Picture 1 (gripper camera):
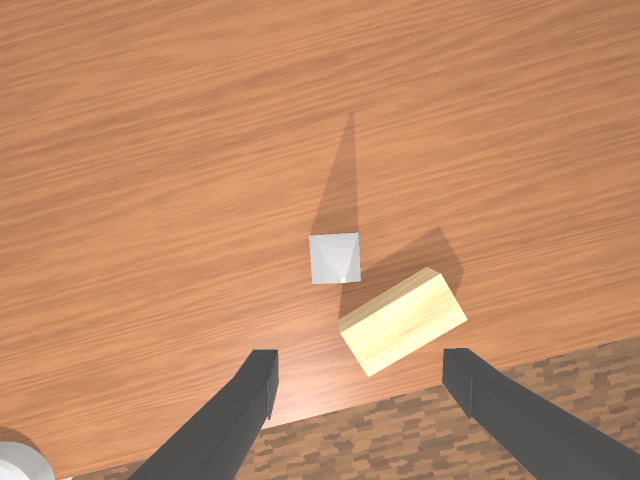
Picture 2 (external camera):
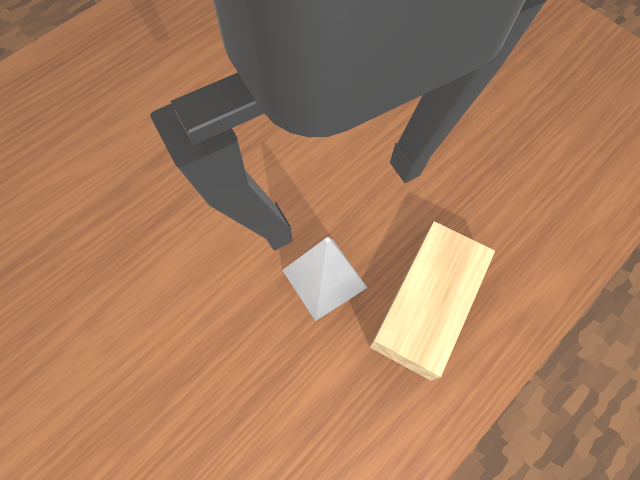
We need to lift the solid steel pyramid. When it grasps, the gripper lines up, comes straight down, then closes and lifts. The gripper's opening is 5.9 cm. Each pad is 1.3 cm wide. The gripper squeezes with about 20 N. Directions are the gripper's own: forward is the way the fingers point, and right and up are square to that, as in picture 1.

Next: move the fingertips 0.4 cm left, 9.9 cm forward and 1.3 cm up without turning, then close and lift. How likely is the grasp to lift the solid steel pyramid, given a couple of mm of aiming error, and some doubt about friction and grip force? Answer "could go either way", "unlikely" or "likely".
likely

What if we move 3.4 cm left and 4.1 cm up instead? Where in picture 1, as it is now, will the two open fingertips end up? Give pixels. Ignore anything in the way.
(177, 252) and (349, 252)

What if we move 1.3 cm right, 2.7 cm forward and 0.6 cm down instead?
(316, 342) and (442, 342)
